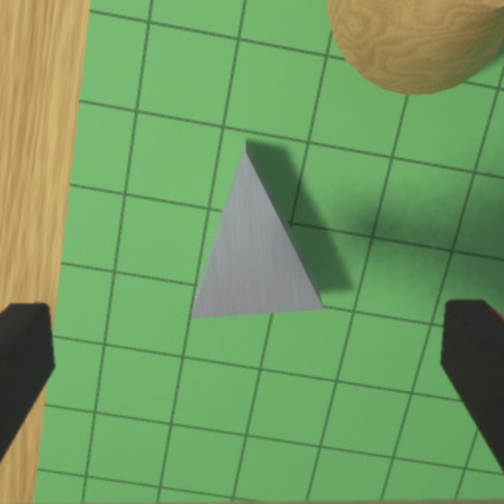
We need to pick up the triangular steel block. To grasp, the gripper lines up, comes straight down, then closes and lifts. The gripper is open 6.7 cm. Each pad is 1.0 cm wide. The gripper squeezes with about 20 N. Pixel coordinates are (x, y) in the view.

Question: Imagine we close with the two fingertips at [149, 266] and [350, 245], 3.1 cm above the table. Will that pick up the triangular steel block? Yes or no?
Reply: No
